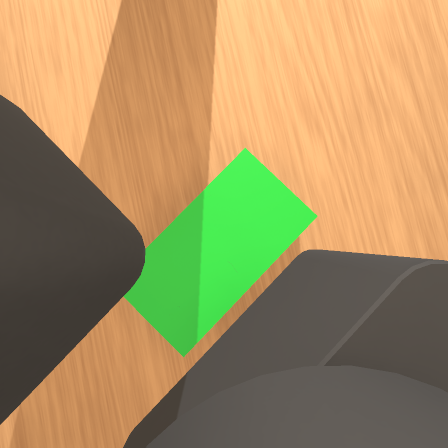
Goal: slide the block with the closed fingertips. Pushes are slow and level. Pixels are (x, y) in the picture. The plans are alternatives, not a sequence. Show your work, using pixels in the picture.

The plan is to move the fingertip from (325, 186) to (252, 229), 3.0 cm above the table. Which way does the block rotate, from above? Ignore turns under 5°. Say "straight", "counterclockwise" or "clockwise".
Center of mass: (216, 248)
Looking along the push, its line passes 0.1 cm left of the center of mass.
That leaves almost no lever to turn it.
Answer: straight

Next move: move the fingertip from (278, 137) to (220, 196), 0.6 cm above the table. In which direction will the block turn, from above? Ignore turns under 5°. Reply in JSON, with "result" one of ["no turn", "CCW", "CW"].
Center of mass: (216, 248)
Looking along the push, its line passes 2.3 cm right of the center of mass.
Pushing on the right turns it counterclockwise.
Answer: {"result": "CCW"}

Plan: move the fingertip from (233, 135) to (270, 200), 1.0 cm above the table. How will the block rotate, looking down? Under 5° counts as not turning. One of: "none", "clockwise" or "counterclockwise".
Center of mass: (216, 248)
Looking along the push, its line passes 4.8 cm left of the center of mass.
Pushing on the left turns it clockwise.
Answer: clockwise
